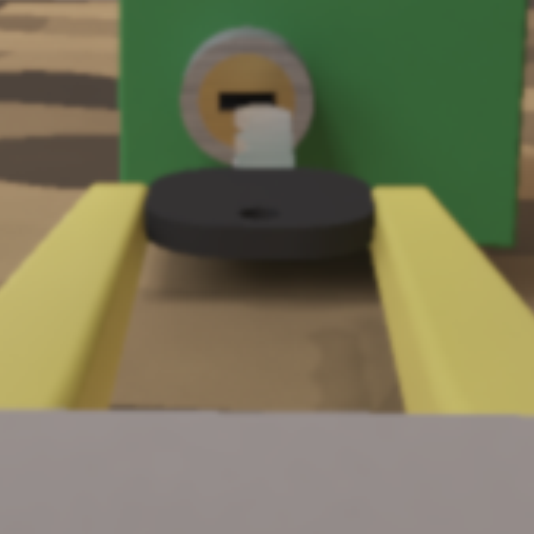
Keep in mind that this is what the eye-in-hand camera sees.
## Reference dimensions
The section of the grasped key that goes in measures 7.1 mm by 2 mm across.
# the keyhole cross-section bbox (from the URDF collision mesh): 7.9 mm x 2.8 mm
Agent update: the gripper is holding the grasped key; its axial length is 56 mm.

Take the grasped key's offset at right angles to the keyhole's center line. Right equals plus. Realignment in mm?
-2.0 mm
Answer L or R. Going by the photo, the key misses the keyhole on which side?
R
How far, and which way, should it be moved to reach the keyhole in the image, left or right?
2.0 mm left
